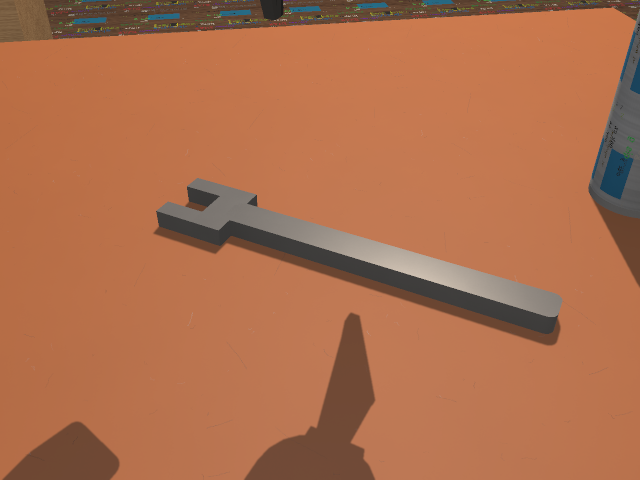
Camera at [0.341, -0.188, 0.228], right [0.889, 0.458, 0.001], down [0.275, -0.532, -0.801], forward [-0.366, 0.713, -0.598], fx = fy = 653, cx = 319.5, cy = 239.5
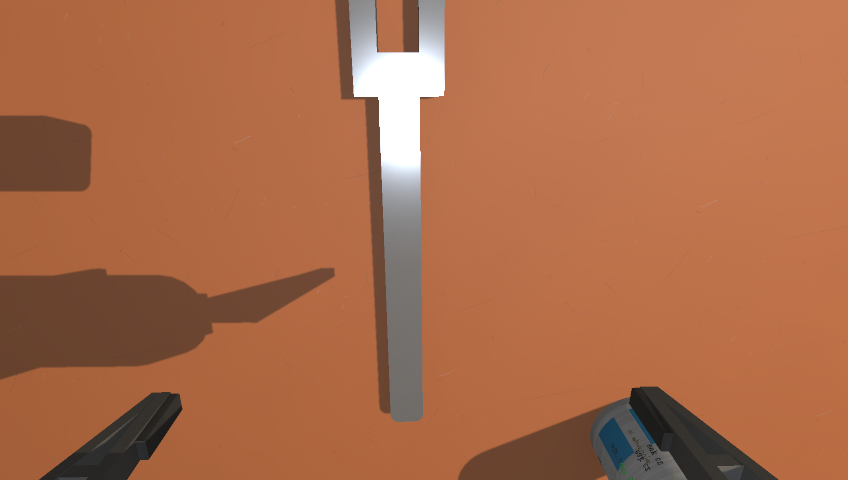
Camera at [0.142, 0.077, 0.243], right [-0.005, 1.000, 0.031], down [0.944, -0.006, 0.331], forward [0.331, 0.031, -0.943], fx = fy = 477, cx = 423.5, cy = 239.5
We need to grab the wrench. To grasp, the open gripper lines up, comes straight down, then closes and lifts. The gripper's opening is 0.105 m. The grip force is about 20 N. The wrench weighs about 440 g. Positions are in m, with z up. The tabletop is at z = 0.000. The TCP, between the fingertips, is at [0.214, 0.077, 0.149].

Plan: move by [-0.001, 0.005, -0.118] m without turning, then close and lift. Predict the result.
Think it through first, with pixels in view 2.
Open fingertips: [305, 234] and [530, 233]
Their height above the table: 0.031 m
Way in: clear.
Between the pads: nothing. They close 0.020 m short of it.
Answer: The fingers miss it, and close on air.

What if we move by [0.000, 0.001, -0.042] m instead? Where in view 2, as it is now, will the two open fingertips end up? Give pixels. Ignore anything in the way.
[245, 313] and [575, 311]

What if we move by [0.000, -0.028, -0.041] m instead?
[149, 316] and [485, 314]

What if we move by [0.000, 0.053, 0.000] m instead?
[409, 397] and [844, 391]

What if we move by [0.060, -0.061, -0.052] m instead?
[104, 444] and [386, 440]

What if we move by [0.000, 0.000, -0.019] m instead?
[213, 353] and [597, 350]

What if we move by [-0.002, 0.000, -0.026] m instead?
[222, 333] and [590, 330]

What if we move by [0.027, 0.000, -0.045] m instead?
[254, 380] and [561, 377]
